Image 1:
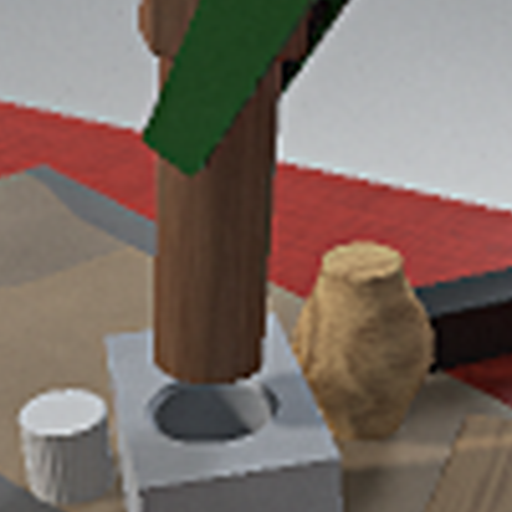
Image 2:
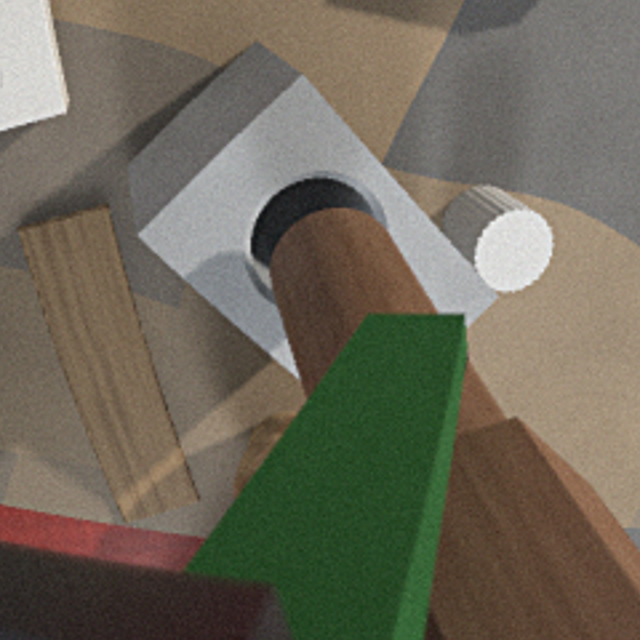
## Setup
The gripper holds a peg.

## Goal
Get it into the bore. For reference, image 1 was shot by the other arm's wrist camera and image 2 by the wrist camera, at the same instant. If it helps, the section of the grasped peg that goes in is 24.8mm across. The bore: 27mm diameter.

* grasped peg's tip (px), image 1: (208, 358)
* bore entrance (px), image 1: (211, 406)
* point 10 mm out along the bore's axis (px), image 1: (208, 369)
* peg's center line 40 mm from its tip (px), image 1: (215, 191)
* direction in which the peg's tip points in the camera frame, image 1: [-0.08, 0.87, 0.49]
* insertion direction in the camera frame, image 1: [0.02, 0.85, 0.53]
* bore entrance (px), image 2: (317, 244)
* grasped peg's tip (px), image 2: (334, 269)
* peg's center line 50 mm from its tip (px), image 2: (409, 428)
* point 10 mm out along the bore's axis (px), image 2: (330, 262)
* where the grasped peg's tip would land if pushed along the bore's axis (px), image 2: (317, 245)
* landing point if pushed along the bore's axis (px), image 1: (212, 406)
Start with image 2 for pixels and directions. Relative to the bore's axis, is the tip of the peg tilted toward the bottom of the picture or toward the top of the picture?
up
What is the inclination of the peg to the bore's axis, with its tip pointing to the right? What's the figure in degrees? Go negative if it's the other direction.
5
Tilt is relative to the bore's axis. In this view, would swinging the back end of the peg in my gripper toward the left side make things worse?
Yes
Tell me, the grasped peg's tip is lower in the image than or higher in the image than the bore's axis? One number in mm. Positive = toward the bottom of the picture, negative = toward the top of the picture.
0.2
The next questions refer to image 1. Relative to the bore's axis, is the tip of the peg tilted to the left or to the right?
left
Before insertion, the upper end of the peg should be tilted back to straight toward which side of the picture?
Left
